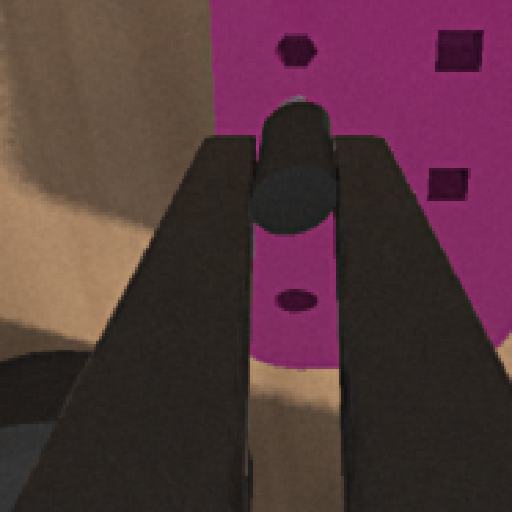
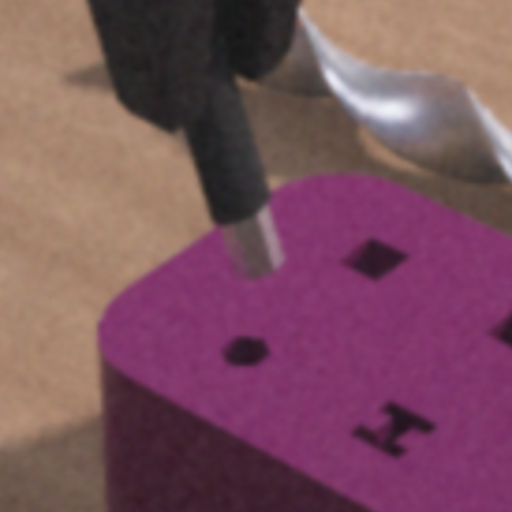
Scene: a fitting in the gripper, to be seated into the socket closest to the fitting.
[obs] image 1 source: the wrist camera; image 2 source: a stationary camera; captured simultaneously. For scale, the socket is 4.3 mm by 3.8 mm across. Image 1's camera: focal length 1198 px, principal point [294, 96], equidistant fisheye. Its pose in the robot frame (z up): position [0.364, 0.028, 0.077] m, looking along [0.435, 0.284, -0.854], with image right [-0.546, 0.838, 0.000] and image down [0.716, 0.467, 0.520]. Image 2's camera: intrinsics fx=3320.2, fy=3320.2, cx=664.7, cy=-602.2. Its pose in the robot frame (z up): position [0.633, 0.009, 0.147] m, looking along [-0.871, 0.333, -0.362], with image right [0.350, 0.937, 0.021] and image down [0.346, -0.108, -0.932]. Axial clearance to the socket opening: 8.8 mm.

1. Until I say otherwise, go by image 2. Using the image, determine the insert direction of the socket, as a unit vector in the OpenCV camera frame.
[-0.02, 0.93, 0.36]

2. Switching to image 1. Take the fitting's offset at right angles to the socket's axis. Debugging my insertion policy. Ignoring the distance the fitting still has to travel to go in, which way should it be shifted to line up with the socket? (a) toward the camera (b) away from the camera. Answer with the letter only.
a

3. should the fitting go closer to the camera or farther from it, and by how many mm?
closer to the camera, 2 mm

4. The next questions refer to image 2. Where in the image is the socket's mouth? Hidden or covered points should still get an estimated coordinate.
[245, 351]

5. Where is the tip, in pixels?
[260, 269]

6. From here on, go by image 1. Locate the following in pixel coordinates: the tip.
[296, 115]

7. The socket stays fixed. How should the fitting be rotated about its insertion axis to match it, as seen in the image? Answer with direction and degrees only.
clockwise 23 degrees

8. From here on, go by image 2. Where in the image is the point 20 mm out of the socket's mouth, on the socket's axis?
[239, 144]

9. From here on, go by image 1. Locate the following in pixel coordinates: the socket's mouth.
[295, 51]

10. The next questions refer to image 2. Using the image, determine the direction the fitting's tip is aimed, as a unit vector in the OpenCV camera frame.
[0.26, 0.95, 0.16]

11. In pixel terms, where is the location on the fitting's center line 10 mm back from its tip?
[225, 155]

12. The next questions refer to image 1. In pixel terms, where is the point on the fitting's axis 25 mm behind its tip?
[294, 191]

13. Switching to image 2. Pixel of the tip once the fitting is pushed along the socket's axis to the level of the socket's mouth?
[262, 359]

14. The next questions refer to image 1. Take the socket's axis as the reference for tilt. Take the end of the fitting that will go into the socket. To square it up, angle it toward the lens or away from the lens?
Toward the lens

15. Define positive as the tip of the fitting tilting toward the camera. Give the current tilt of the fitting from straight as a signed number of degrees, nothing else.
-20

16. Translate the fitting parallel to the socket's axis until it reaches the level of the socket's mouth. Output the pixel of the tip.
[296, 67]

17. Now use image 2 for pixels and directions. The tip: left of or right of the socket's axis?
right

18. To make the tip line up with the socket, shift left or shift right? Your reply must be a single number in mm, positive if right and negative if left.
-1

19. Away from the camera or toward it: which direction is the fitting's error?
Toward the camera.

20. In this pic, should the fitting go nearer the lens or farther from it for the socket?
Farther
